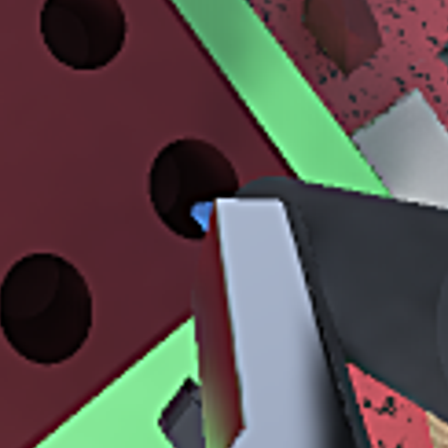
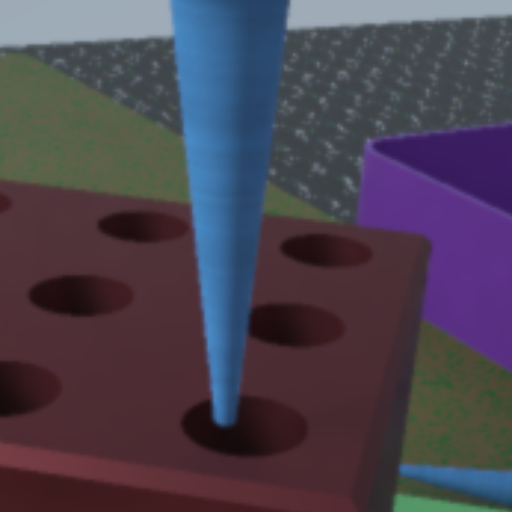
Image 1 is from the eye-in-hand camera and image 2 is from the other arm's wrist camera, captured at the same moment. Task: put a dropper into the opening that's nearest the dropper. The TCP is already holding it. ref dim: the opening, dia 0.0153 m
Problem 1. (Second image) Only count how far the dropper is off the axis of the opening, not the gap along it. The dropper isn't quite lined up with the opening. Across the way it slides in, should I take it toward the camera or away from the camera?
away
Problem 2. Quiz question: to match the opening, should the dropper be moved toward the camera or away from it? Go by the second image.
Away from it
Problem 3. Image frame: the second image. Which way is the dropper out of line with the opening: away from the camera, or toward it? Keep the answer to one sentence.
It is out of line toward the camera.
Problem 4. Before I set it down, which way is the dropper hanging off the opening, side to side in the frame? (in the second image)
Left
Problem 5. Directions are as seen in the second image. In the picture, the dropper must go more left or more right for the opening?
More right
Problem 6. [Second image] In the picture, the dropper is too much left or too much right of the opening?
Too much left
